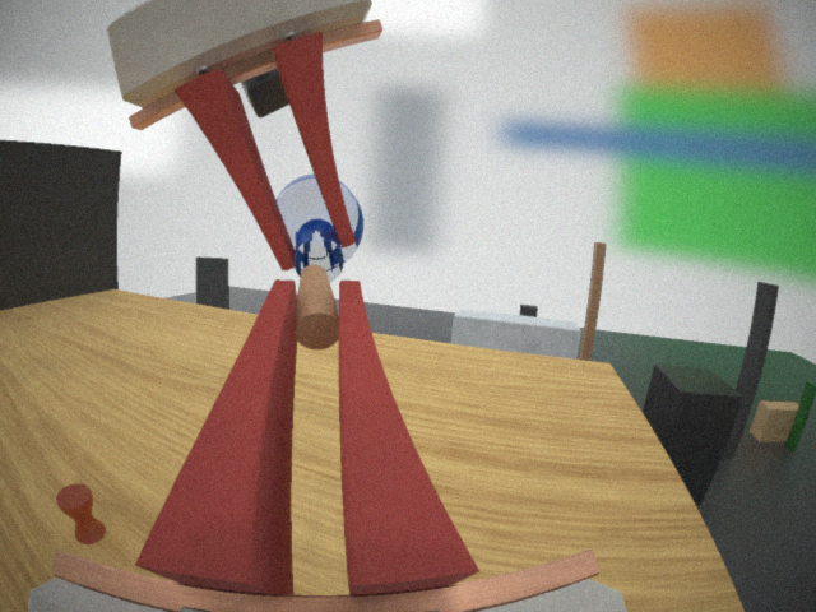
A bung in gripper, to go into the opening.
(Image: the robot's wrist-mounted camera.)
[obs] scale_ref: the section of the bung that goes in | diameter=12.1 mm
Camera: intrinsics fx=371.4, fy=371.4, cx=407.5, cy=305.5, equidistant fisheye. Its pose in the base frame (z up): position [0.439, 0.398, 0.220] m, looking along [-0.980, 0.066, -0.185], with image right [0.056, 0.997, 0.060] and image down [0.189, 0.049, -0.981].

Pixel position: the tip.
(313, 276)
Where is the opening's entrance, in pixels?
(319, 262)
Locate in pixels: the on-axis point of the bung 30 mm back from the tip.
(317, 327)
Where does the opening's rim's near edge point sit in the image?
(318, 247)
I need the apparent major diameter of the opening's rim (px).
32 px
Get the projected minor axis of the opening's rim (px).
30 px
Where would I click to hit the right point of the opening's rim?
(335, 261)
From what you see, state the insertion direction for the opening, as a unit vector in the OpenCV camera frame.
[-0.25, -0.44, 0.86]
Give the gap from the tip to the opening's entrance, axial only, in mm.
12.0 mm
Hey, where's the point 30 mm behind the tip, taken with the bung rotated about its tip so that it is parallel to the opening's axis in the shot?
(316, 316)
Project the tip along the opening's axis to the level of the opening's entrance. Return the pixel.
(313, 265)
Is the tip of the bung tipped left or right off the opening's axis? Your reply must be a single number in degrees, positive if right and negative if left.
-0.2
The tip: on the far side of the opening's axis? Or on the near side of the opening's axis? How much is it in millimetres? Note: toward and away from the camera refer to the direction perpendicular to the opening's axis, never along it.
far side, 0.7 mm
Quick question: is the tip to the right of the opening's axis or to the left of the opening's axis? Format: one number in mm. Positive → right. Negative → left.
-2.2
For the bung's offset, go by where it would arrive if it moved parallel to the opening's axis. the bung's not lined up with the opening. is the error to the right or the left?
to the left
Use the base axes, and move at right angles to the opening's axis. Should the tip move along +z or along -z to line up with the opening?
+z
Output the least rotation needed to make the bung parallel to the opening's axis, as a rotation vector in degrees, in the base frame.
[1, -7, -1]
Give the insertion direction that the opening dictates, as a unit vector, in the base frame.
[-0.94, -0.21, 0.25]
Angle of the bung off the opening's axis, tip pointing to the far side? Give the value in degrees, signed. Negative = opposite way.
-7.2
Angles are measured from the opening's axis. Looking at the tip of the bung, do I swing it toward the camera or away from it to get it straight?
Away
